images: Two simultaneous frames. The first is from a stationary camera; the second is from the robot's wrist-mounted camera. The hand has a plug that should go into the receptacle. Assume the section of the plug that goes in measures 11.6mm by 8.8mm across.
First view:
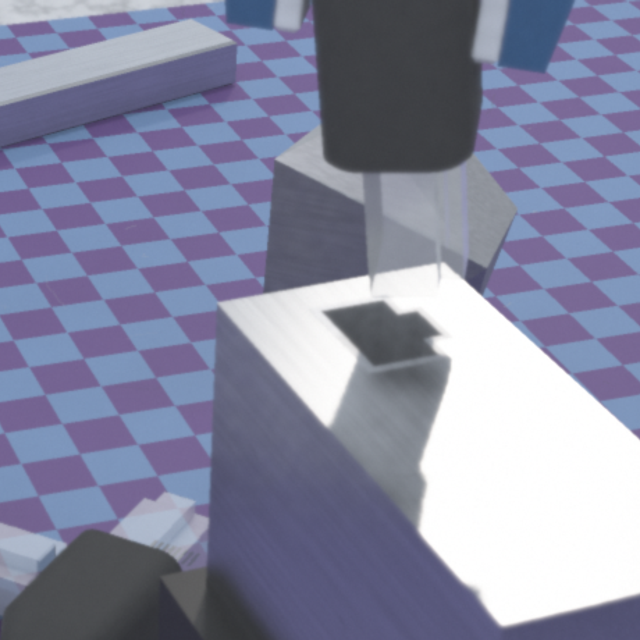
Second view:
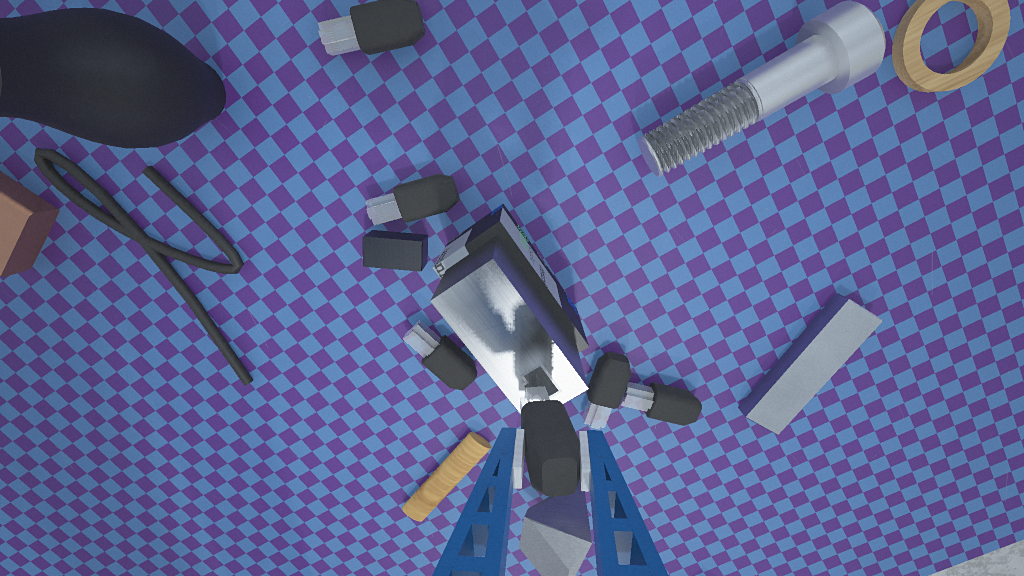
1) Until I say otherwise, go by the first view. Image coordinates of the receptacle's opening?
(378, 332)
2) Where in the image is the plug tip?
(410, 267)
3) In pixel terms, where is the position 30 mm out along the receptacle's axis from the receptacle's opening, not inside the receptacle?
(403, 43)
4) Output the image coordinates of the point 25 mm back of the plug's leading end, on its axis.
(399, 34)
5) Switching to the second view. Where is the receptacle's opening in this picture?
(541, 383)
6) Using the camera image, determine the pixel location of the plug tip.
(535, 401)
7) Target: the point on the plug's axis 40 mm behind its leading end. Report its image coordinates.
(558, 473)
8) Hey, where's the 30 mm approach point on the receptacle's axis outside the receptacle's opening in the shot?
(546, 436)
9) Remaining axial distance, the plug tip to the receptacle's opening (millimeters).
5.5 mm
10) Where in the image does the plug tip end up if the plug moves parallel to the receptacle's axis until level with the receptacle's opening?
(535, 393)
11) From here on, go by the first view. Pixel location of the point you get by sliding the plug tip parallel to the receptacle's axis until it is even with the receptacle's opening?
(405, 316)
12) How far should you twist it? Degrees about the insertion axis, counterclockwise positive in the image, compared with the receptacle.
+33
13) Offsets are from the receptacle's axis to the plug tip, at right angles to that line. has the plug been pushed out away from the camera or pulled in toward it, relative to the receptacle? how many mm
pushed out away from the camera, 3.9 mm
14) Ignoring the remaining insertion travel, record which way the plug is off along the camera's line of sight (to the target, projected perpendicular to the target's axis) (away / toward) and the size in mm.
Away, 3.9 mm
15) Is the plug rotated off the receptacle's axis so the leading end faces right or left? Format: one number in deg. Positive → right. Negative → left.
7
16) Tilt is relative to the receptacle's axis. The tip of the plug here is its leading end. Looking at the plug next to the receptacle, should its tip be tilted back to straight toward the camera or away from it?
Its tip should be tilted back toward the camera.
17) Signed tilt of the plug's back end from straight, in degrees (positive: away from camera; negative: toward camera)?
-5°
